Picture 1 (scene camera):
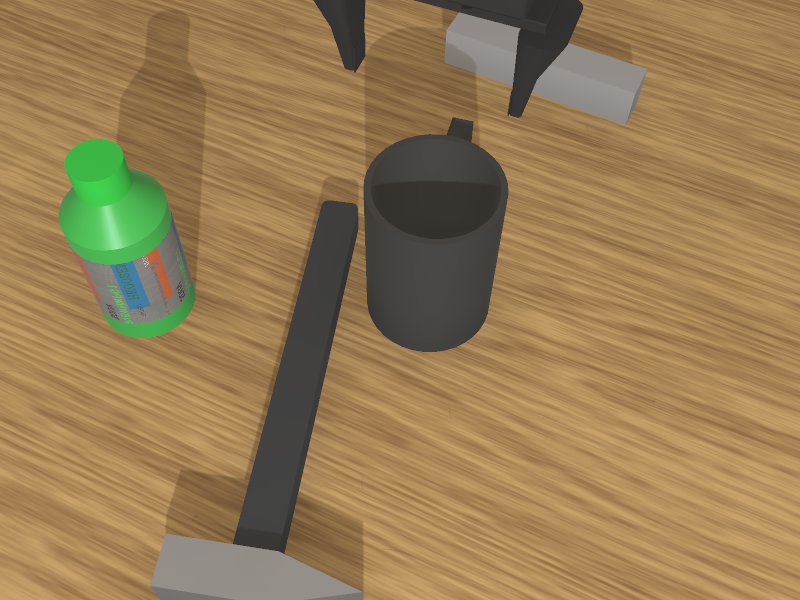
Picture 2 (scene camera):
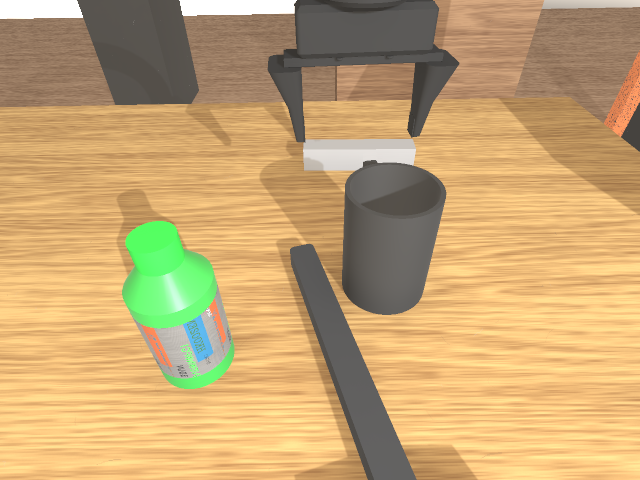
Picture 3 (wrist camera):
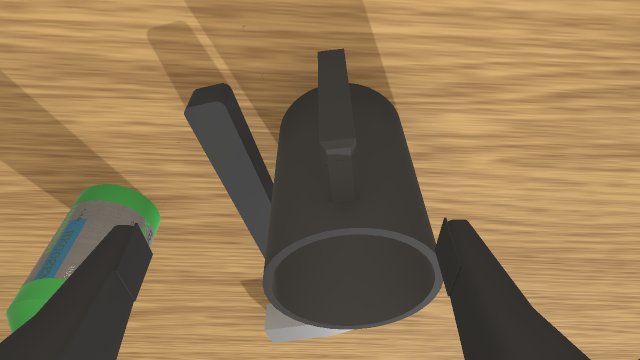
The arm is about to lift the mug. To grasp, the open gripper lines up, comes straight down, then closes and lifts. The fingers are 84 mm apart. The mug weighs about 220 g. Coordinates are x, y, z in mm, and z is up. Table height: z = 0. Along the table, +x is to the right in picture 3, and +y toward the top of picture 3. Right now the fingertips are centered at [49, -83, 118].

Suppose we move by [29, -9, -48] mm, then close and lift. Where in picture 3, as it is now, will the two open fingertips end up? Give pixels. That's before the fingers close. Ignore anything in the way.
[265, 157] and [478, 153]

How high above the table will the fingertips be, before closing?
70 mm

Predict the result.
It's held firmly, and lifts cleanly.

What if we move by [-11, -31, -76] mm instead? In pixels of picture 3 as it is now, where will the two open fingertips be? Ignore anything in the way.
[191, 156] and [365, 153]

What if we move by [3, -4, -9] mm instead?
[169, 223] and [440, 219]

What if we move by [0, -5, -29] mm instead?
[176, 183] and [416, 179]

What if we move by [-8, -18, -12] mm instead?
[148, 246] and [395, 242]

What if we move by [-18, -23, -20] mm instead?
[131, 236] and [362, 232]

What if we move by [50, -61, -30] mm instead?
[320, 272] and [506, 269]

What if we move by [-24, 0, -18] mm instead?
[88, 194] and [350, 190]
